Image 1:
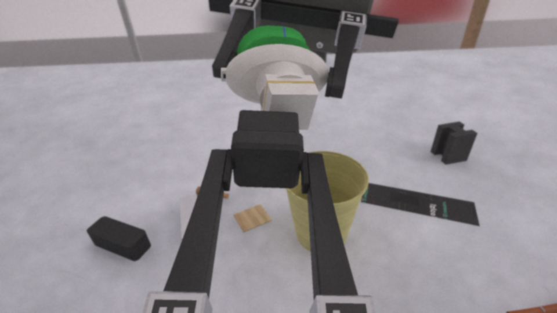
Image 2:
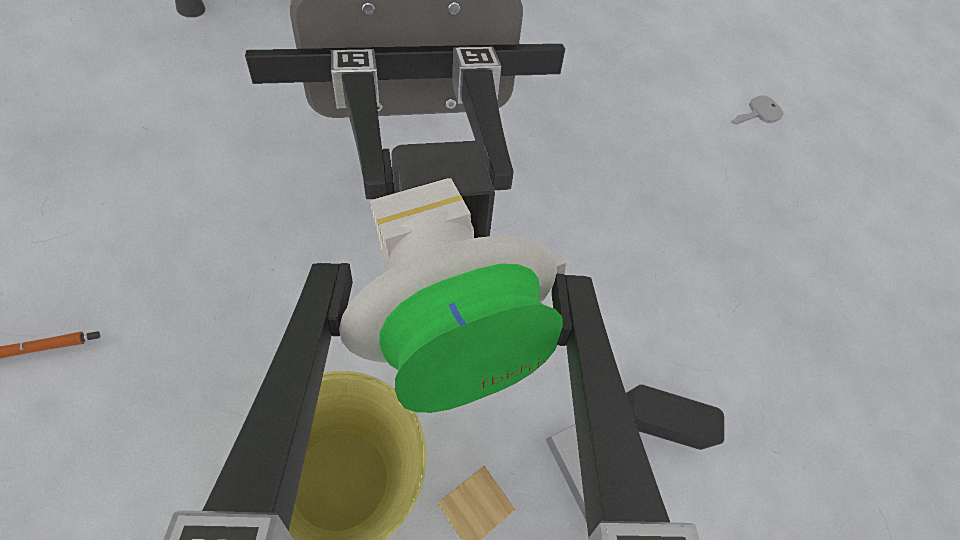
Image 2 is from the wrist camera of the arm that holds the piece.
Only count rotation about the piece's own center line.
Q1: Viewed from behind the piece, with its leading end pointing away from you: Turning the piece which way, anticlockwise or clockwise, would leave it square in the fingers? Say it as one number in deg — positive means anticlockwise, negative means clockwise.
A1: -5
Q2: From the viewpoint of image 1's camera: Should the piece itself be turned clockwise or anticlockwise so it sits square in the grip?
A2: anticlockwise
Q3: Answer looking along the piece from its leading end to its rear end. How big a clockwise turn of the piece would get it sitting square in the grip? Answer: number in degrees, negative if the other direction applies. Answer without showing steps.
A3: -5
